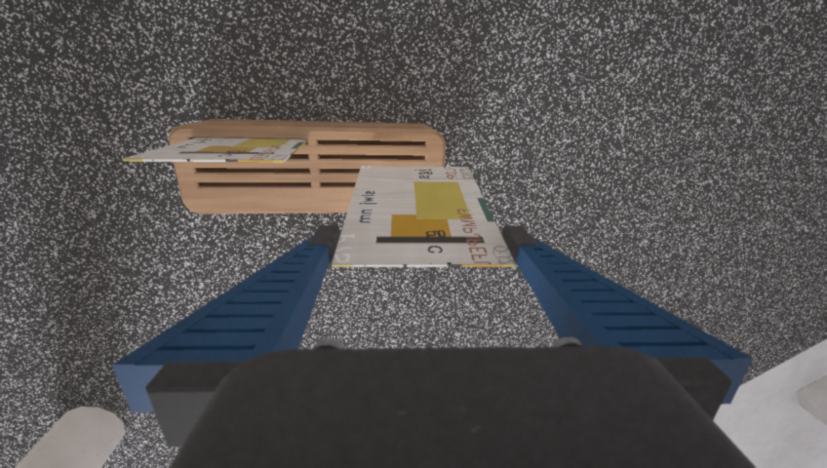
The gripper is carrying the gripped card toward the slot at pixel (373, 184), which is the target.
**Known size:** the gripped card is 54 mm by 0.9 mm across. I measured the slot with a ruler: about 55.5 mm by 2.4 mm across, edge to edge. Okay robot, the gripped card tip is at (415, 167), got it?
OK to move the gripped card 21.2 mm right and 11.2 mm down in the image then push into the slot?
Not yet. That move goes the wrong way. Swing the gripped card's tail end 5° right and 8° up in the image, pivoting on its tip. Move the gripped card 21.2 mm left and 11.2 mm down in the image. Then slide it straight in.
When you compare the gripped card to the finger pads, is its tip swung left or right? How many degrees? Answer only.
0°
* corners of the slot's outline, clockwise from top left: (320, 182), (424, 182), (424, 186), (320, 186)
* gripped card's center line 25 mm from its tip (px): (416, 186)
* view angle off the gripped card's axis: 19°
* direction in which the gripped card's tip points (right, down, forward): [-0.03, -0.50, 0.86]
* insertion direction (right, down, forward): [-0.12, -0.38, 0.92]
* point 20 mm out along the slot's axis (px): (374, 194)
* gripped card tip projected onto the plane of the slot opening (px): (412, 162)
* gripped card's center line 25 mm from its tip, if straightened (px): (422, 178)
